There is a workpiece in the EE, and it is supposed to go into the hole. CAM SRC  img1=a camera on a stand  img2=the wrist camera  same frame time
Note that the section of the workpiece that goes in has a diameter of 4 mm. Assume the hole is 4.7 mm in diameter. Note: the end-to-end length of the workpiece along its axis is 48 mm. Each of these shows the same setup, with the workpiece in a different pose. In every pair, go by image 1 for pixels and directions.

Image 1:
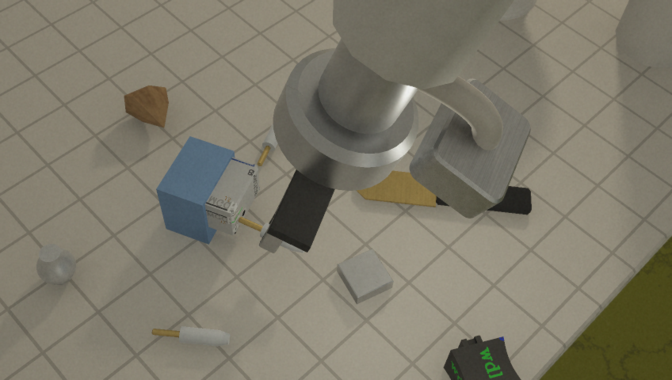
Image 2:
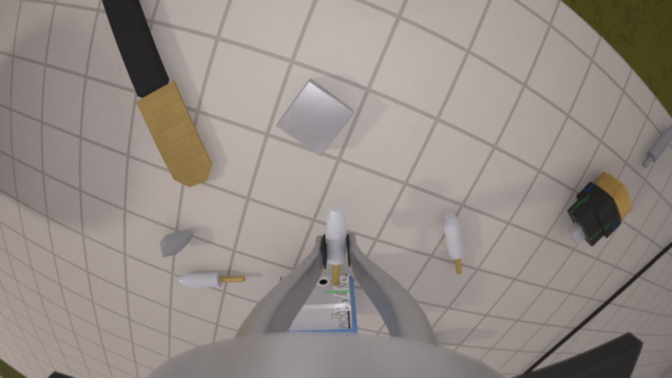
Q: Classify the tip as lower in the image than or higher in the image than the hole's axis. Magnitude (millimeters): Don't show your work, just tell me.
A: Lower, 5 mm
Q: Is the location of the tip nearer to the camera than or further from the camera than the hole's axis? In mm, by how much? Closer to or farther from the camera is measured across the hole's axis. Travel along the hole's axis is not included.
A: Nearer, 6 mm
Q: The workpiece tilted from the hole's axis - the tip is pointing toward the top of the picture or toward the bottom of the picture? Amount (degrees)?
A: Up, 4.3°
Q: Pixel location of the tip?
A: (239, 219)

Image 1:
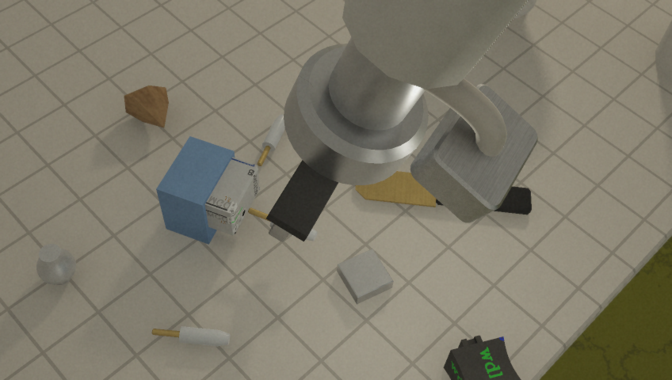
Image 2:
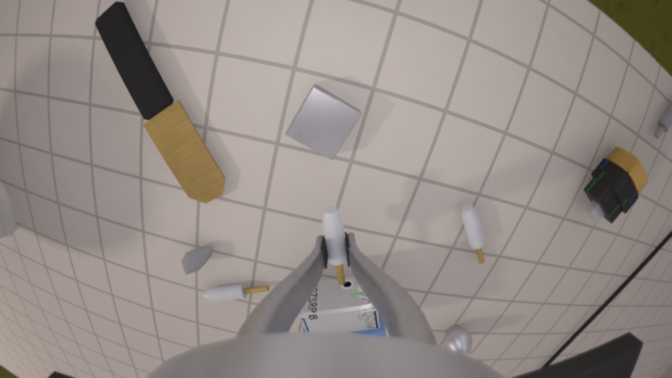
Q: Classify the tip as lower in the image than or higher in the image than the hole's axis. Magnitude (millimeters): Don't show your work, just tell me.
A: Higher, 3 mm
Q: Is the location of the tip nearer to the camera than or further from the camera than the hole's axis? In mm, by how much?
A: 0 mm
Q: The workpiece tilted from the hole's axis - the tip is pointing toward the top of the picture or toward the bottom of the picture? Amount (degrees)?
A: Up, 2.2°
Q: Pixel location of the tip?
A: (249, 210)

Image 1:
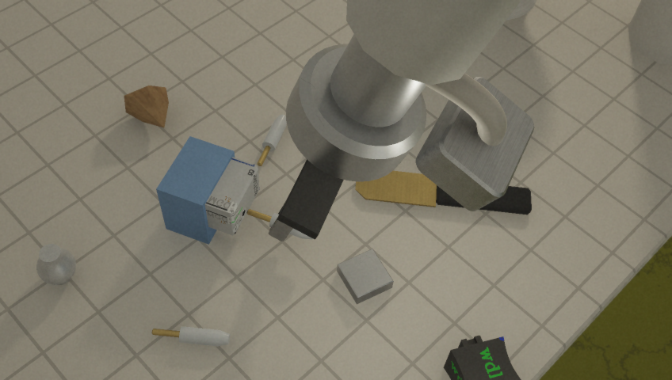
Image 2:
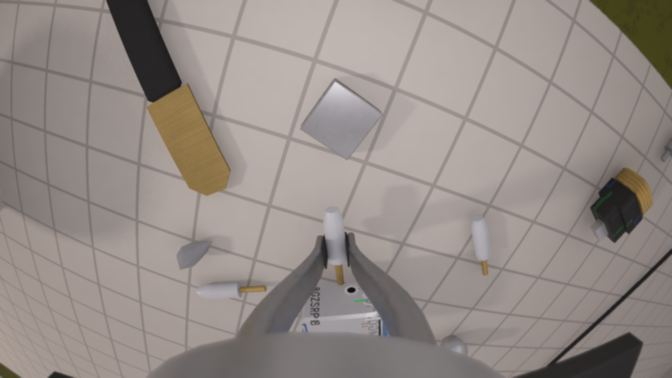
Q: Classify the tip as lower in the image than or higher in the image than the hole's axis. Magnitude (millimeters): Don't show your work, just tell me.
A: Higher, 2 mm
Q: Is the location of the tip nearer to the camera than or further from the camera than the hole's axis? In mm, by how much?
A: Further, 8 mm
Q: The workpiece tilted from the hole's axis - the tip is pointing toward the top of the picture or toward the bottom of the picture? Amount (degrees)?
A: 0.0°
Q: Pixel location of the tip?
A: (247, 211)

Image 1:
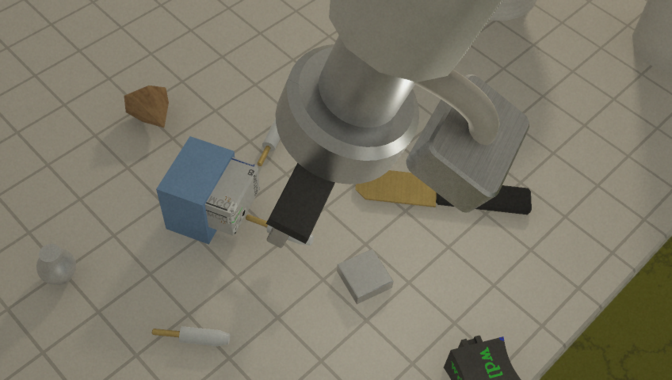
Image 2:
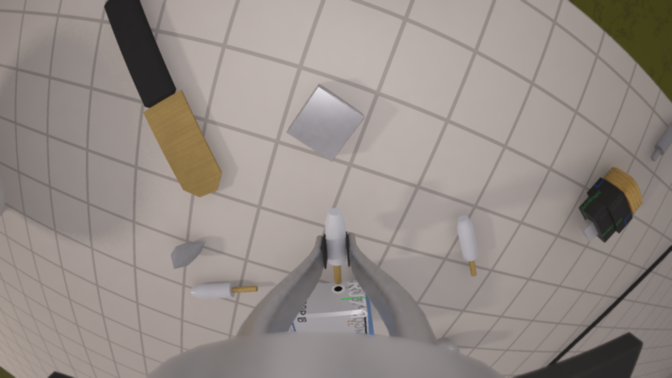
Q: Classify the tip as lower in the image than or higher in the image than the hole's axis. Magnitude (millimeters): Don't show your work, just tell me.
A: Lower, 2 mm
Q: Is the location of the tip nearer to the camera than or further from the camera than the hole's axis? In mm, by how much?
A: Further, 3 mm
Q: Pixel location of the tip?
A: (246, 216)
